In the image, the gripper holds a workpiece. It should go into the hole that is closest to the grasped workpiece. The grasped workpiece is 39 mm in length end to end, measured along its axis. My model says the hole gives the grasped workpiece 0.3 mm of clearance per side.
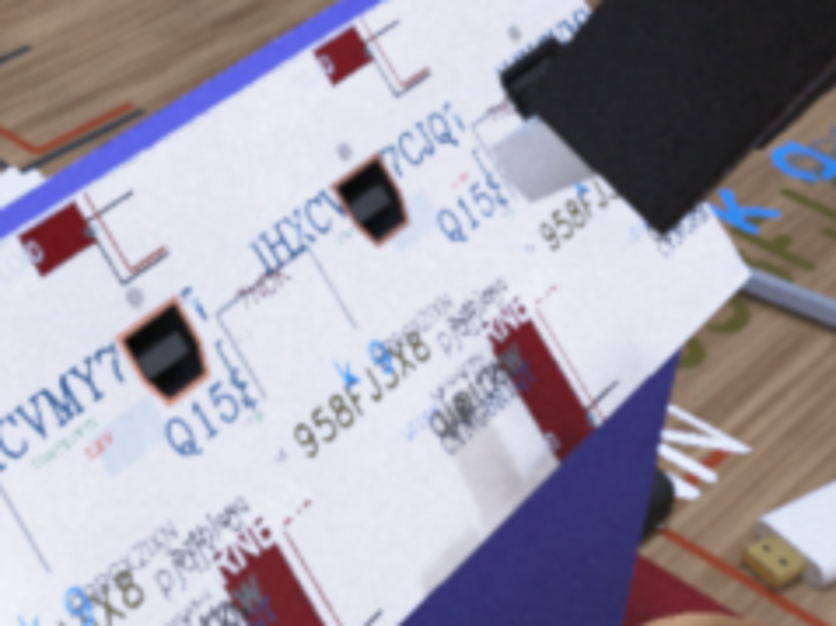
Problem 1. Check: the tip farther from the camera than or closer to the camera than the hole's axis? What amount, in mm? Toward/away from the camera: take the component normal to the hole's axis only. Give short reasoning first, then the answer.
Tip at [524, 164], hole at [374, 201]
Gap along the axis ≈ 23.8 mm
Pushed straight in, it lands at [375, 230]
Its miss has a component of 10.7 px closer to the camera
Scale that way ≈ 6.1 px/mm
Offset = 10.7 / 6.1 = 1.8 mm
Answer: Closer, 1.8 mm

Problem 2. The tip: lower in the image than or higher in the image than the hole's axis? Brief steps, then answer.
Tip at [524, 164], hole at [374, 201]
Gap along the axis ≈ 23.8 mm
Pushed straight in, it lands at [375, 230]
Its miss has a component of 26.9 px down in the image
Scale that way ≈ 8.85 px/mm
Offset = 26.9 / 8.85 = 3.0 mm
Answer: Lower
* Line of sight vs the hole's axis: 46 deg
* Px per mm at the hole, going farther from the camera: 6.1
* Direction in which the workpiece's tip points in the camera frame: [-0.59, 0.38, 0.71]
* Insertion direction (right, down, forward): [-0.56, 0.38, 0.74]
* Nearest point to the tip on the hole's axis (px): [521, 134]
